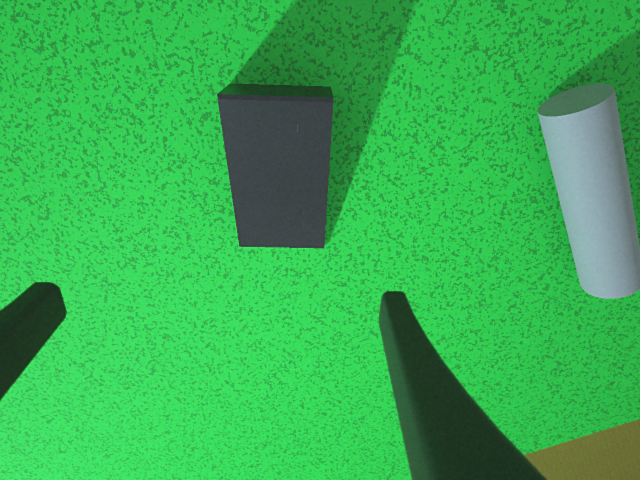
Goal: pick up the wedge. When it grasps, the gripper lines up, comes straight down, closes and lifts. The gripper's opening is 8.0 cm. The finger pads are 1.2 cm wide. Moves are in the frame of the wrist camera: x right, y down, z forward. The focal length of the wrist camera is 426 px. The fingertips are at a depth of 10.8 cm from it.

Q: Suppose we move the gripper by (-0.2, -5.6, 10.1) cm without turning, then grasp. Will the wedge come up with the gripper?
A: Yes.

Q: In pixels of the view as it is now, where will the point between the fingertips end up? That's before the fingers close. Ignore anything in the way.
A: (266, 159)

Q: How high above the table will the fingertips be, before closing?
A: 1.5 cm

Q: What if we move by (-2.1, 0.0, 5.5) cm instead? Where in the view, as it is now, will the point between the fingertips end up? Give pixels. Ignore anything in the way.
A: (201, 282)

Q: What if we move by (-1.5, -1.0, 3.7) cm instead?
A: (203, 257)

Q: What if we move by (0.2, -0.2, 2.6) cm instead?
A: (250, 284)
